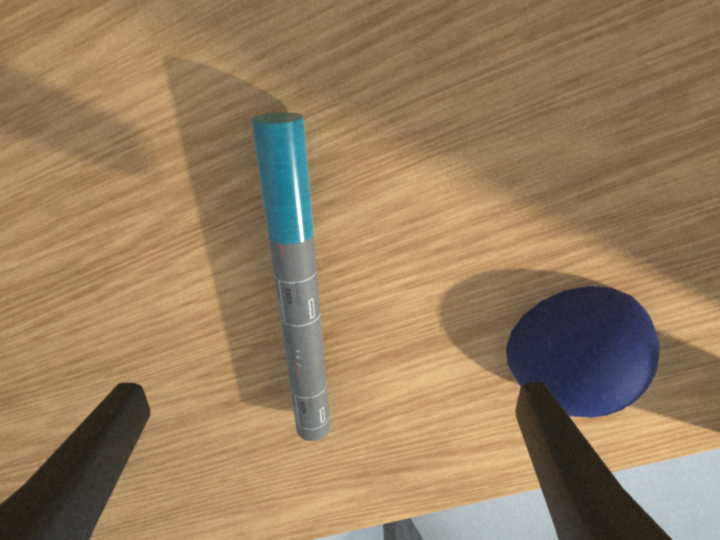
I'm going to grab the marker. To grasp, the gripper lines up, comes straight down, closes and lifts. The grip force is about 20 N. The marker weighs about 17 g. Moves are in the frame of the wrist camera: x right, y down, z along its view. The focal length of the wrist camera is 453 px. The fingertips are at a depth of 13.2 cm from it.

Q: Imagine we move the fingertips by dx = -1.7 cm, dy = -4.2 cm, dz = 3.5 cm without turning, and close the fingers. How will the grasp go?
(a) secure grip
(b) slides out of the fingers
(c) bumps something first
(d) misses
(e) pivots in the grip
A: a

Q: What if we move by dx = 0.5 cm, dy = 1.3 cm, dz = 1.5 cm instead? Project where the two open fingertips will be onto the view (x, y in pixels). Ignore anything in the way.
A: [182, 426] and [515, 426]

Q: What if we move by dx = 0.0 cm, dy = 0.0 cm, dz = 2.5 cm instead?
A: [180, 379] and [492, 379]

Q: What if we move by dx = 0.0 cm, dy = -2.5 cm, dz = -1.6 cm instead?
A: [117, 320] and [539, 320]

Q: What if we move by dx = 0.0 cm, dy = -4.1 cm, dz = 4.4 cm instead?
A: [199, 261] and [478, 260]
